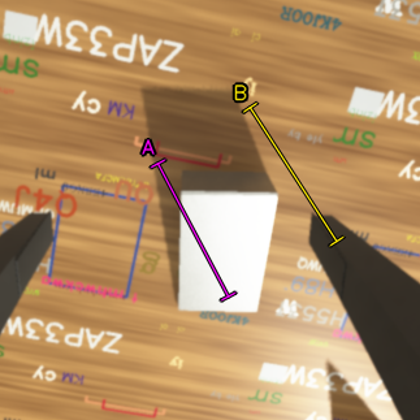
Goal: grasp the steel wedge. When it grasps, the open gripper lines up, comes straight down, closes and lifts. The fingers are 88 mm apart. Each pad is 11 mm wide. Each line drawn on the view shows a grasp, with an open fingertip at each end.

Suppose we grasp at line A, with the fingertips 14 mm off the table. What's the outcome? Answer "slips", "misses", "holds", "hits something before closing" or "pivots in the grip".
slips
